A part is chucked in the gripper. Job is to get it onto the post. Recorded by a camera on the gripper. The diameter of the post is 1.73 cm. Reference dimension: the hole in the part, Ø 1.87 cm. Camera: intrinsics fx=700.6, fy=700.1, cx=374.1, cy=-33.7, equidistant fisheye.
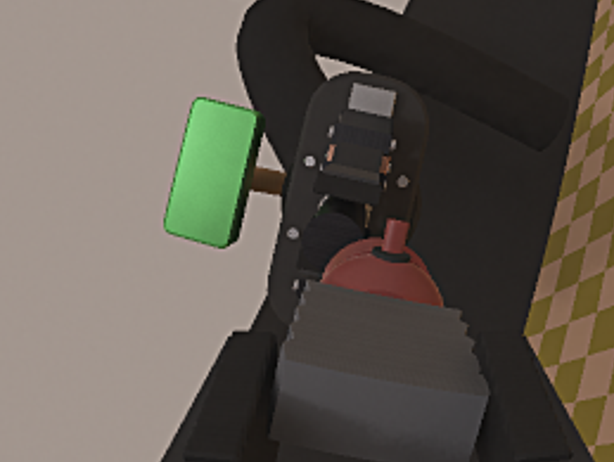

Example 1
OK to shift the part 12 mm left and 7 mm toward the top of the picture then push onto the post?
Not yet. Tilt the part's tail end 2° toward the top of the picture, pivoting on its leading end. Then make that move, and push it straight on.
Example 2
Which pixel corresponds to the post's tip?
x=332, y=242
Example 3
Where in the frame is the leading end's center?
x=376, y=290
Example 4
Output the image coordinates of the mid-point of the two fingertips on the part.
x=377, y=386
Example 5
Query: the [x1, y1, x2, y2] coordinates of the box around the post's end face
[301, 212, 363, 272]
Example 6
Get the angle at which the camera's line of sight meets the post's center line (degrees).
10
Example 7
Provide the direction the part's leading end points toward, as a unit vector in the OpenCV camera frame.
[0.00, 0.19, 0.98]
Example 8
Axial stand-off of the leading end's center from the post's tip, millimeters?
Unclear from nearly end-on: roughly 11 to 32 mm. A look from the side would settle it.
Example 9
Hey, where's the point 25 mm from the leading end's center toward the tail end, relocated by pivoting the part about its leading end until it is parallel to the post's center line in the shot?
x=376, y=317
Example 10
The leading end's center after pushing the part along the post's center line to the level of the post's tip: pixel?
x=376, y=268
